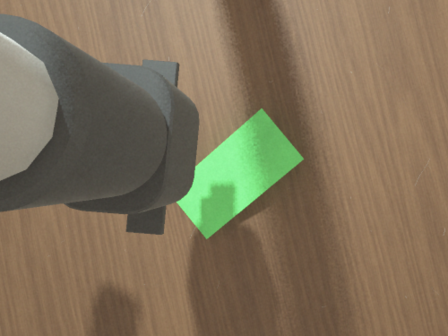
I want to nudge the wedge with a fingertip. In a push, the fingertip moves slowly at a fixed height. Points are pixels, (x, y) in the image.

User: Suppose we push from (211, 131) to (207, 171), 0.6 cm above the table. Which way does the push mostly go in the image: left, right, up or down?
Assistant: down

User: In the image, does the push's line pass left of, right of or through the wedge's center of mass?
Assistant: Left of it

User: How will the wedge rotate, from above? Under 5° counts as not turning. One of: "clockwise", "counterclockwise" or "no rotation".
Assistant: counterclockwise
